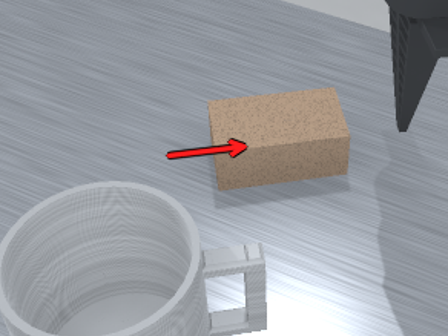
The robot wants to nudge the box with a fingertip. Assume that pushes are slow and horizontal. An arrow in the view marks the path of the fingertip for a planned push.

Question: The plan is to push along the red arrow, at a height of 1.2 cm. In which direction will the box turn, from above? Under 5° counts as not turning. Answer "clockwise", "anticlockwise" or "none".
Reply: none
